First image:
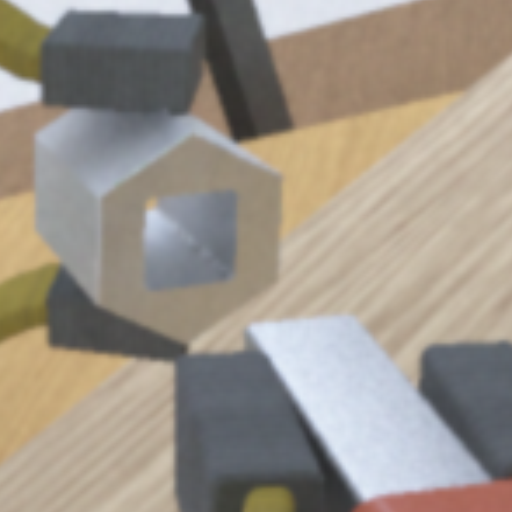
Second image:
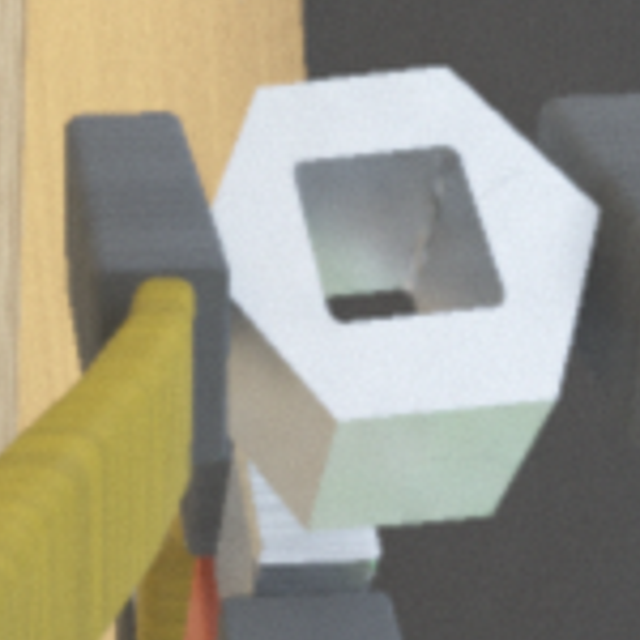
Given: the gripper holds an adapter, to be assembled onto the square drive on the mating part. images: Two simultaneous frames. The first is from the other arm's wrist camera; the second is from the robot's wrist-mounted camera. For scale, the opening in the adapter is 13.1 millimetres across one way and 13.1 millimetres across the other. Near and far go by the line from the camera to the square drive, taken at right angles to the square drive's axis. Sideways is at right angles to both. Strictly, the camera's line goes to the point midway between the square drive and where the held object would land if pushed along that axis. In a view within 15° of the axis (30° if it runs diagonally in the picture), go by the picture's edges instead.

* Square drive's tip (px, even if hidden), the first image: [295, 367]
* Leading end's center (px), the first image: [191, 240]
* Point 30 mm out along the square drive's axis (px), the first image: [213, 249]
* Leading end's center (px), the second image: [357, 366]
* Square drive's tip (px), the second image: [305, 493]
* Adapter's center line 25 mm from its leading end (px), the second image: [390, 248]
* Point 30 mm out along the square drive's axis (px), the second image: [340, 349]
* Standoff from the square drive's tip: 32 mm
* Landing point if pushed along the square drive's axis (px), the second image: [318, 518]
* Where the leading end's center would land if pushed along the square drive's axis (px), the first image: [274, 363]

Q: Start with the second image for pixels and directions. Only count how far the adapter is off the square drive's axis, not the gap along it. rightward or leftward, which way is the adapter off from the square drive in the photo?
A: rightward

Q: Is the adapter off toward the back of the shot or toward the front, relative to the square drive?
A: Toward the front

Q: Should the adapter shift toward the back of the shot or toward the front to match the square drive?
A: Toward the back

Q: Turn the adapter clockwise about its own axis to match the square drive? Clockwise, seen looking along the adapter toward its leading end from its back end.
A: Yes

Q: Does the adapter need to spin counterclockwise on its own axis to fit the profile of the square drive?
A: No

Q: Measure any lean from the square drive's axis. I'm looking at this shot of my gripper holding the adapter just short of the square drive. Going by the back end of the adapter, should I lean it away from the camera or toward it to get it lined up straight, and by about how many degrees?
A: Away from the camera, 8°
